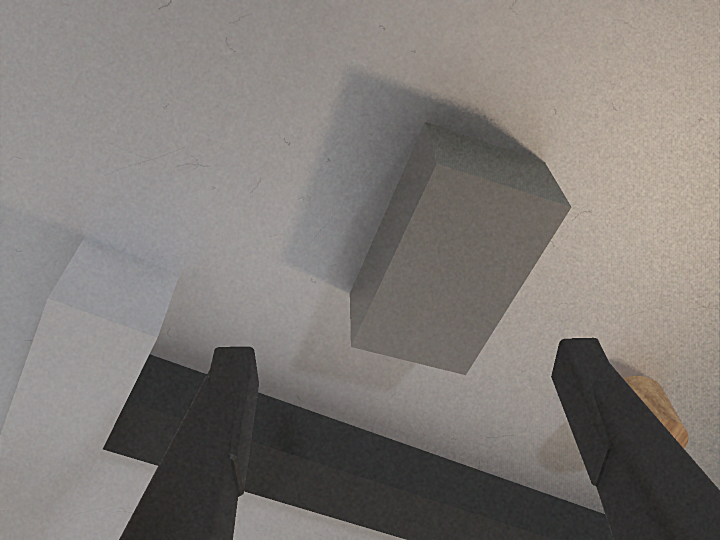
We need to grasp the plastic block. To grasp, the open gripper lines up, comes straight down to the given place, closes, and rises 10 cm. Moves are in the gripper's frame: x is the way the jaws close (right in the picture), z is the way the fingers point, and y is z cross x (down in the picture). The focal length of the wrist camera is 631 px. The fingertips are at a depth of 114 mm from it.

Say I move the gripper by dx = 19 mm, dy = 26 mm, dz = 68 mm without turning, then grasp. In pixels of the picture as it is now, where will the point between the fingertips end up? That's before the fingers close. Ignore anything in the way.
(447, 261)

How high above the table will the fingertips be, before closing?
16 mm

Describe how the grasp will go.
It's held firmly, and lifts cleanly.

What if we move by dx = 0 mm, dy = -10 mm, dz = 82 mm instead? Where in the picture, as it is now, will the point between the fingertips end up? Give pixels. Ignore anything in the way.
(381, 127)

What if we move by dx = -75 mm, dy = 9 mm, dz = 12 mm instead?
(31, 361)
